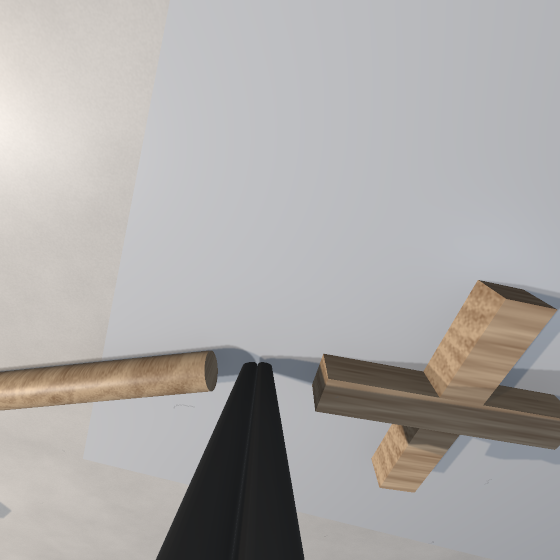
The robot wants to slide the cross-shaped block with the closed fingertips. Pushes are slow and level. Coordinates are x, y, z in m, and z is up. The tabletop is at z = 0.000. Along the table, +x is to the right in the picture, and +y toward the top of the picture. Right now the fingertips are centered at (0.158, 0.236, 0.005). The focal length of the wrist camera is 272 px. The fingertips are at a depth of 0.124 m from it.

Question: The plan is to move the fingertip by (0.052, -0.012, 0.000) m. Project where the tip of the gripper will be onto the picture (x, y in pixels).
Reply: (368, 387)

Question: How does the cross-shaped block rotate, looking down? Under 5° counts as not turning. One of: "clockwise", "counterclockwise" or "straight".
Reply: straight
